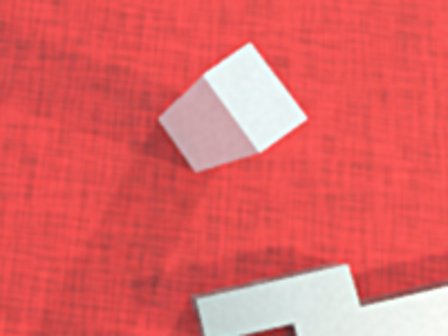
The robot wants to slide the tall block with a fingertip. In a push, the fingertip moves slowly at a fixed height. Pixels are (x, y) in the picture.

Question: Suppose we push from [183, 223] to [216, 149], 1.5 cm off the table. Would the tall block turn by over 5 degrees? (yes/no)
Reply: yes
